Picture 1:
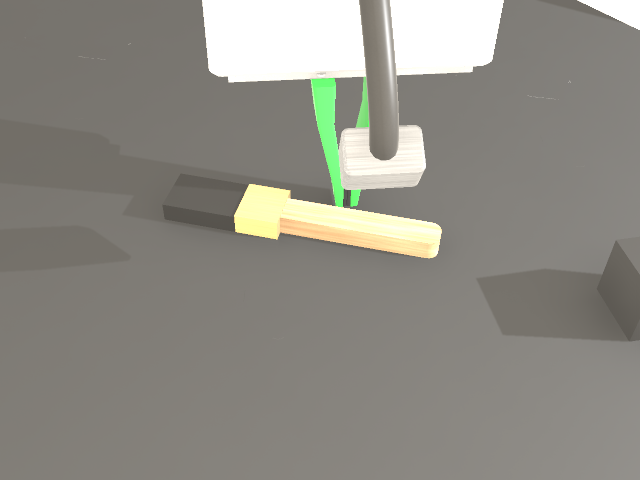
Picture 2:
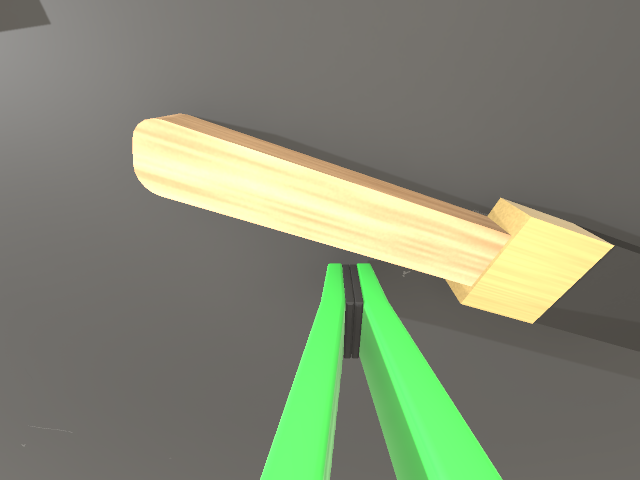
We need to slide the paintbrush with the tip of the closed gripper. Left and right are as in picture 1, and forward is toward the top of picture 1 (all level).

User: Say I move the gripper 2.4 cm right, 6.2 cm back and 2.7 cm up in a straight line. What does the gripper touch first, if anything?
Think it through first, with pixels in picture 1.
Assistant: Path of the gripper's tip: [344, 195] to [392, 232]
Height above the table: 0.7 cm to 3.4 cm
After 0.7 cm, a finger hits the paintbrush at [341, 207].
Answer: The paintbrush
